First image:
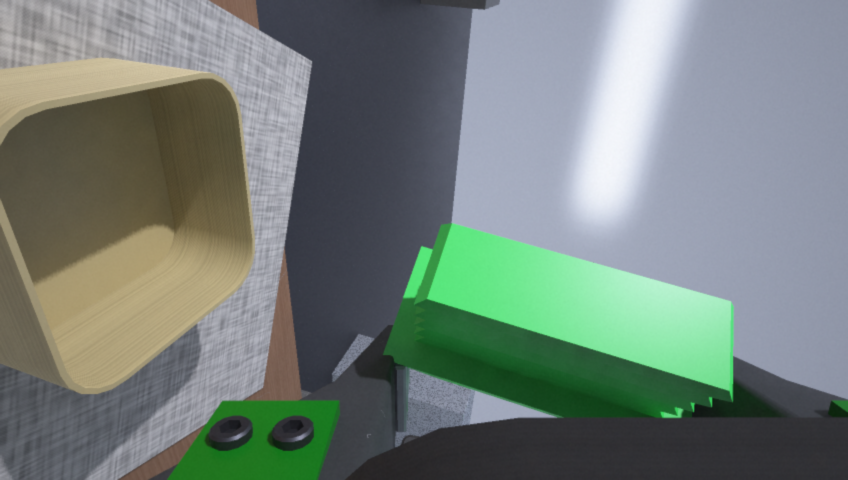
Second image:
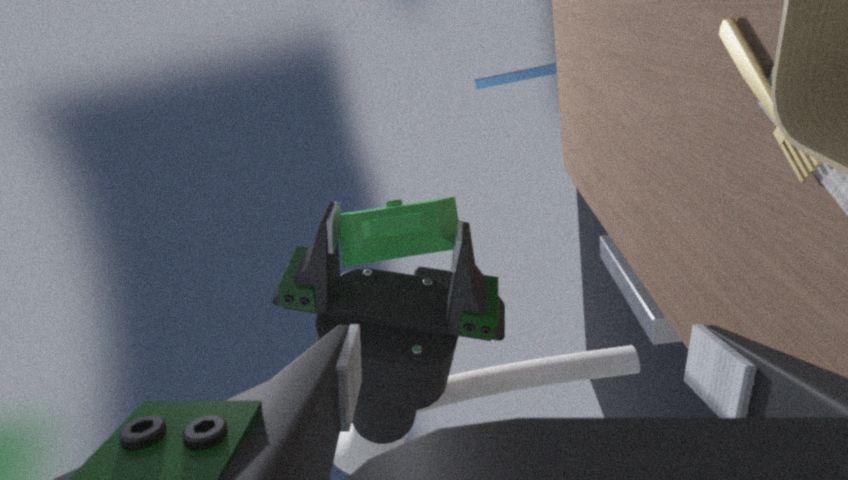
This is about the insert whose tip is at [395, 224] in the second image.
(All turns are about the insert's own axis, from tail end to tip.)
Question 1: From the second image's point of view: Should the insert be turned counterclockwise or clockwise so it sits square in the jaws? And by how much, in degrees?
Clockwise, 18°
